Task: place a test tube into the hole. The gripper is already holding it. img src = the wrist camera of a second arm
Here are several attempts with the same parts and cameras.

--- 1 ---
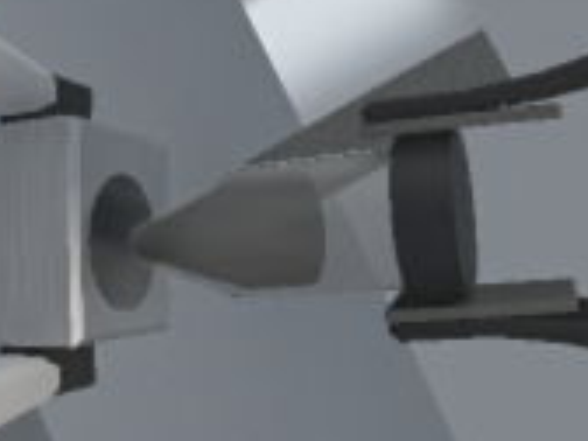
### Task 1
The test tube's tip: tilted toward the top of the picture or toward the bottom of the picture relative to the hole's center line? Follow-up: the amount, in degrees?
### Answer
down, 3°

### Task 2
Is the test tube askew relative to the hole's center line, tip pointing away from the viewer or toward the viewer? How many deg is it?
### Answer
away, 3°

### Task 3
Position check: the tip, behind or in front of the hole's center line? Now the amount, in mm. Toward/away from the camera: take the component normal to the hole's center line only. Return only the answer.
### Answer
behind, 4.5 mm

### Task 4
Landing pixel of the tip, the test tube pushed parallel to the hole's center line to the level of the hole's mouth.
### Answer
(136, 244)

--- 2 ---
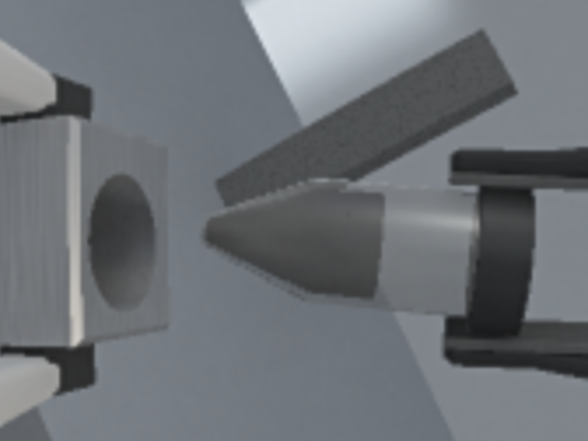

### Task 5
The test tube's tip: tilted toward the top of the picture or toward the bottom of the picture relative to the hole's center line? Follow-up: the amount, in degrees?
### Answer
up, 7°

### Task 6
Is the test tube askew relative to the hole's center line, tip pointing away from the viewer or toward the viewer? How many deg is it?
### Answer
toward, 7°

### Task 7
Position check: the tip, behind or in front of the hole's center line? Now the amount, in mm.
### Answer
behind, 14.1 mm

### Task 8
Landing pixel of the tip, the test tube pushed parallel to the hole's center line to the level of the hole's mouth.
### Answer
(157, 232)

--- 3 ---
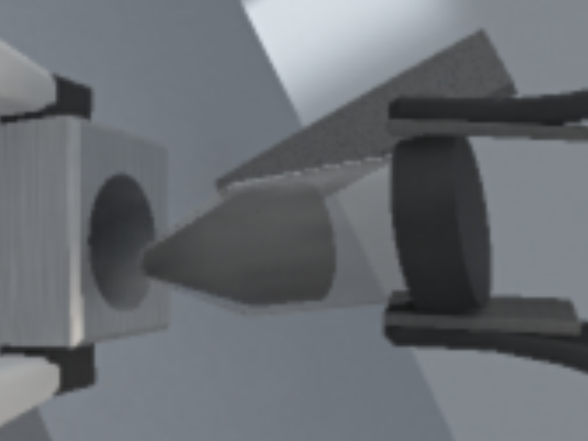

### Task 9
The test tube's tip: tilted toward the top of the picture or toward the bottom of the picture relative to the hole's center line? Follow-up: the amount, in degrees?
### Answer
down, 6°

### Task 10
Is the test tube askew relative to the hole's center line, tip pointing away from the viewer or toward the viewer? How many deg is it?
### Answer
away, 6°

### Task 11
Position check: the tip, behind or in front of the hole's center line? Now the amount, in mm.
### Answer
behind, 3.4 mm

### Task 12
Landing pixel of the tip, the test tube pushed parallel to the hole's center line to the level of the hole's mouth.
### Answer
(134, 264)

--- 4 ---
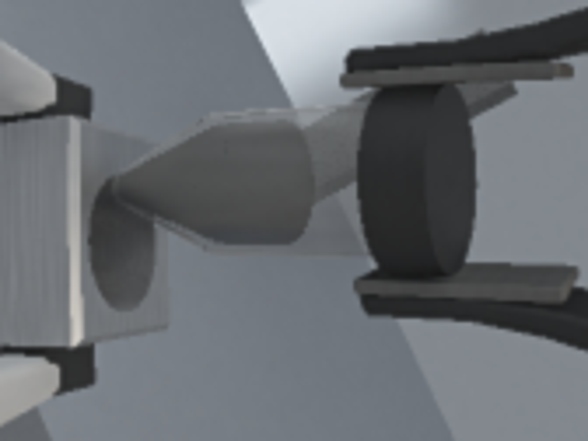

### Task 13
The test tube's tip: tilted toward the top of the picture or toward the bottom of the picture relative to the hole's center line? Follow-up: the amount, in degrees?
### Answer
up, 2°

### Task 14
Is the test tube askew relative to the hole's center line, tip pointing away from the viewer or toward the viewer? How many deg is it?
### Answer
away, 10°

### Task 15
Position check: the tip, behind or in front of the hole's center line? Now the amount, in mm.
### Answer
in front, 1.2 mm

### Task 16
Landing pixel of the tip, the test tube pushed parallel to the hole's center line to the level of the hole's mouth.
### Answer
(119, 188)

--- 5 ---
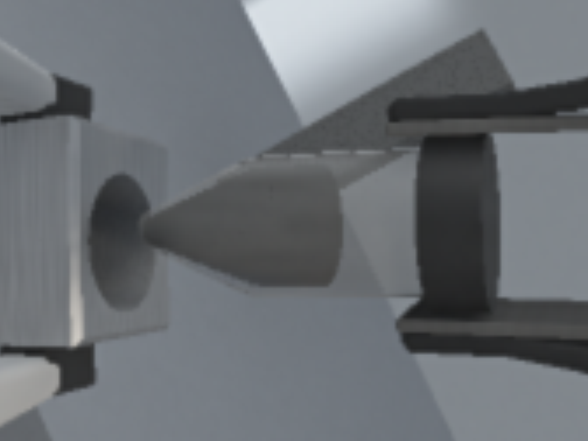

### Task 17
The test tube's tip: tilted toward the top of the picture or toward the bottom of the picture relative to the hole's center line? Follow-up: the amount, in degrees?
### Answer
0°

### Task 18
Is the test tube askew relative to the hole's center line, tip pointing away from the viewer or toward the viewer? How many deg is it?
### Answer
away, 4°

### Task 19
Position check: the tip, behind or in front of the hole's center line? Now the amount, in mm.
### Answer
in front, 0.6 mm

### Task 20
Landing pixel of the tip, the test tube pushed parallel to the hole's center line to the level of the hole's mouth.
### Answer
(122, 231)

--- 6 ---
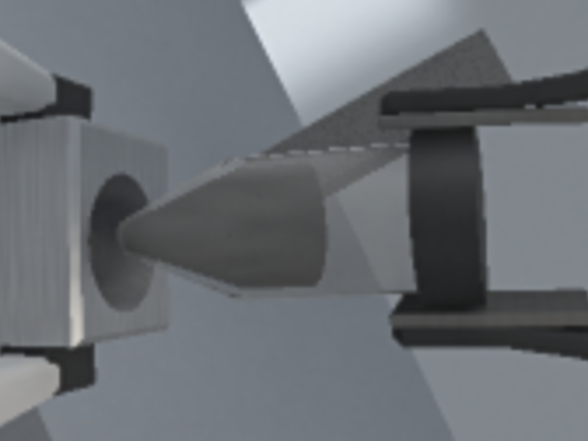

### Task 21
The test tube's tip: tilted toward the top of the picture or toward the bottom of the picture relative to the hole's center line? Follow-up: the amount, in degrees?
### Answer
down, 2°

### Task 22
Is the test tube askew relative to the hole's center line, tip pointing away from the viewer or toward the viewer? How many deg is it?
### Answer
0°

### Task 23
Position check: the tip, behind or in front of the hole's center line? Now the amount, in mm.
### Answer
in front, 5.4 mm

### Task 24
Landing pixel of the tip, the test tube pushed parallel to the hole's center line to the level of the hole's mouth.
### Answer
(110, 238)

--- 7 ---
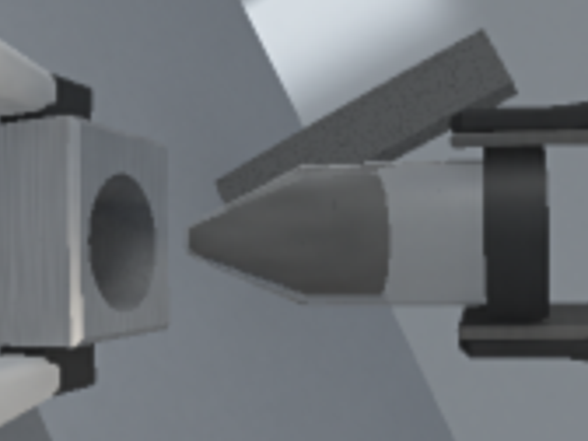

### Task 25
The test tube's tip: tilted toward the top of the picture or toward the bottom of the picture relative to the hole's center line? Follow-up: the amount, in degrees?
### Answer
0°

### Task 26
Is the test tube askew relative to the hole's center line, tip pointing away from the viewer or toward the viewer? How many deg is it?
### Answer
0°

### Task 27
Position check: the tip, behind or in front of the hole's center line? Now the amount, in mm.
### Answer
0.0 mm

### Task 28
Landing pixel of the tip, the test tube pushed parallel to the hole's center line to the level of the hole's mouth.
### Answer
(124, 243)

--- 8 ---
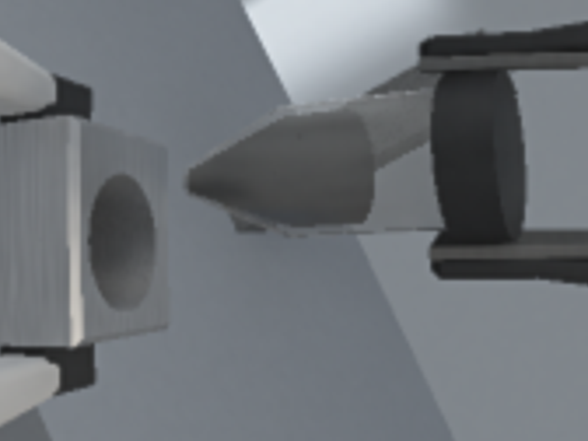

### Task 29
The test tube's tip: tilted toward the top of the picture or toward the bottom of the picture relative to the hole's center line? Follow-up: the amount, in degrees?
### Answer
down, 2°

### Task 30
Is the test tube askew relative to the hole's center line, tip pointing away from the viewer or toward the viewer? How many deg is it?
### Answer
away, 9°

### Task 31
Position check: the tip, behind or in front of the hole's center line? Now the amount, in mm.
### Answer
behind, 11.4 mm

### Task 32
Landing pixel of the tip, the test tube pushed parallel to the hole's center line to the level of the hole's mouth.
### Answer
(149, 184)
